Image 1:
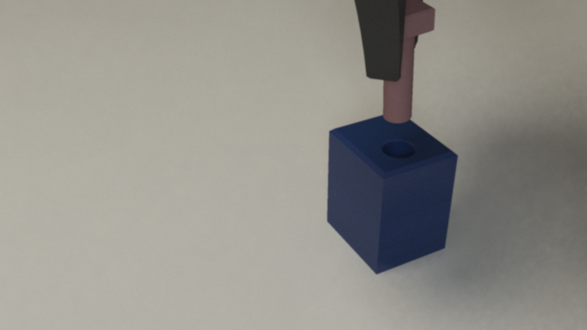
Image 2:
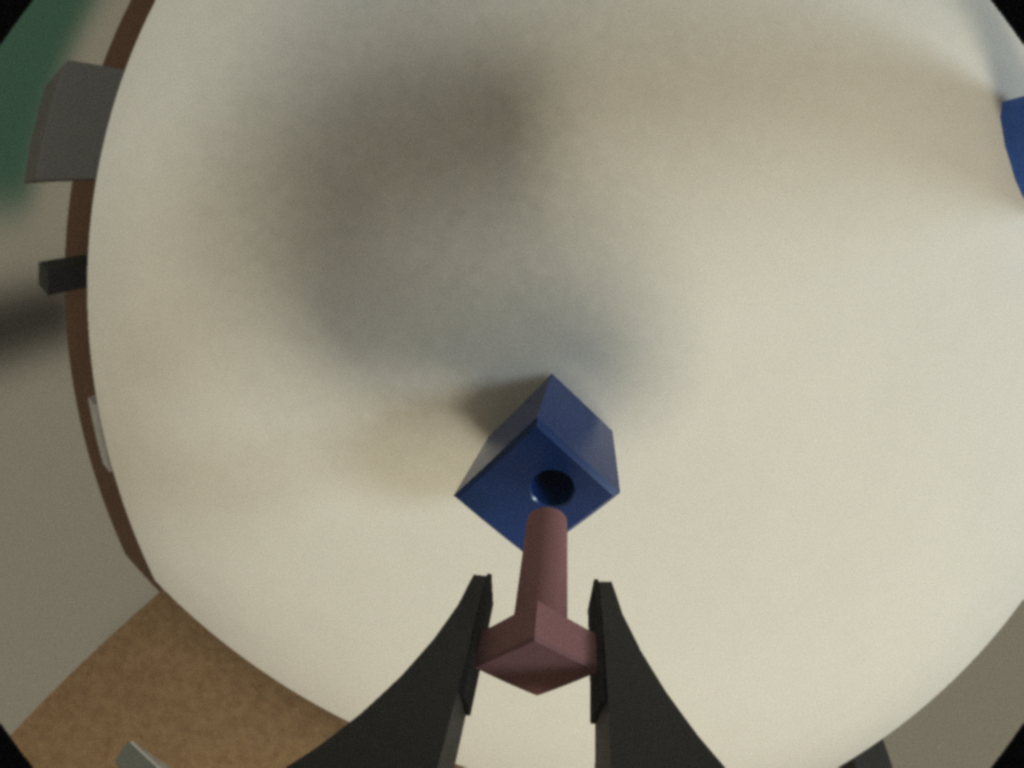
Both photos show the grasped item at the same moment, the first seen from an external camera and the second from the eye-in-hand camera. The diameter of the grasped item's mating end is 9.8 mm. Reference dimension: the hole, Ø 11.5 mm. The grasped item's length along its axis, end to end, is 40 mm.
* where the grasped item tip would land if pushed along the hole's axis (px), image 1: [394, 147]

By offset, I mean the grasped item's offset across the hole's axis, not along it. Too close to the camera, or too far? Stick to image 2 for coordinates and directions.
Too far.
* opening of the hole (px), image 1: [398, 148]

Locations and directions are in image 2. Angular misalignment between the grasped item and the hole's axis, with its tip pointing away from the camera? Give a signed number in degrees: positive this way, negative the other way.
-1
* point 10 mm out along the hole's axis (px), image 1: [400, 123]
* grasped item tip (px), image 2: [546, 523]

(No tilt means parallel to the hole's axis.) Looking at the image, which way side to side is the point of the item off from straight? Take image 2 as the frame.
Left
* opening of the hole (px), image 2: [552, 489]
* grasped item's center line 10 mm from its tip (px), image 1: [397, 90]
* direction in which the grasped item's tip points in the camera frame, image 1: [0.06, 0.80, 0.60]
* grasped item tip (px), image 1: [397, 115]
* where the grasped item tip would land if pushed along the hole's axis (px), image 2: [552, 493]
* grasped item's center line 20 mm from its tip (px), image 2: [542, 584]
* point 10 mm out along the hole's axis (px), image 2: [548, 510]

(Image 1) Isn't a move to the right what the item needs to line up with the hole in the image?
Yes

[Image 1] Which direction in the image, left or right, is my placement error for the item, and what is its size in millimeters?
Left, 1.5 mm
